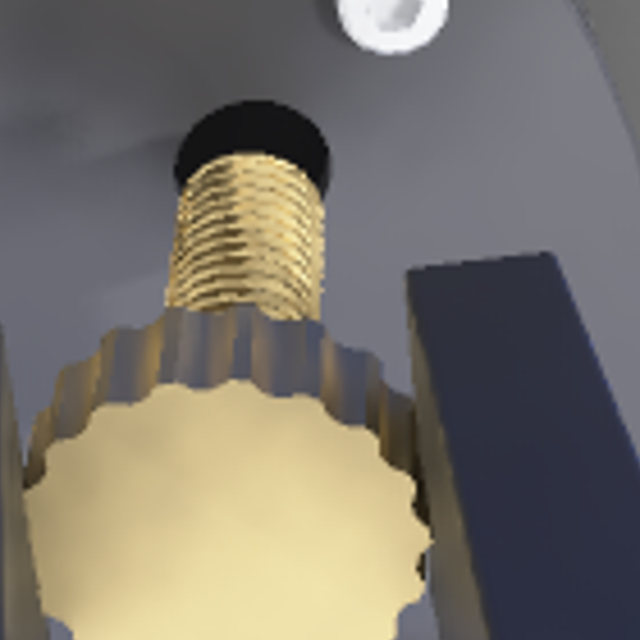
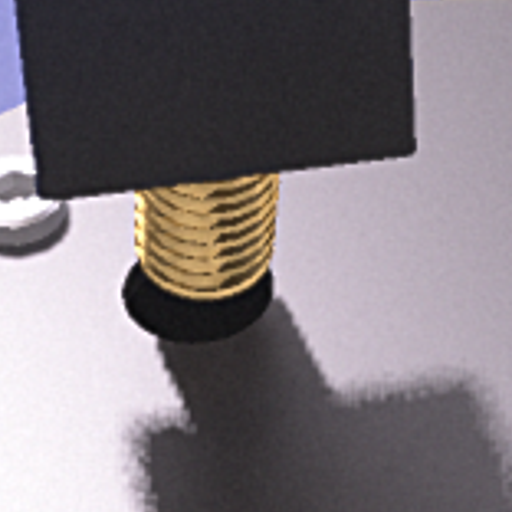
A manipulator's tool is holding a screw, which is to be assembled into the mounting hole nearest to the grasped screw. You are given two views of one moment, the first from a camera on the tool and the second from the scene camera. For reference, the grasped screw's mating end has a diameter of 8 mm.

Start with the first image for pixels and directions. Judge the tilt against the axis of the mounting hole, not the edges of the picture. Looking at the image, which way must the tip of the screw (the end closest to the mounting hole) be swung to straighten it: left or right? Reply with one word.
left

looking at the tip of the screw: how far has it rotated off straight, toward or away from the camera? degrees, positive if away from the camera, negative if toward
-5°
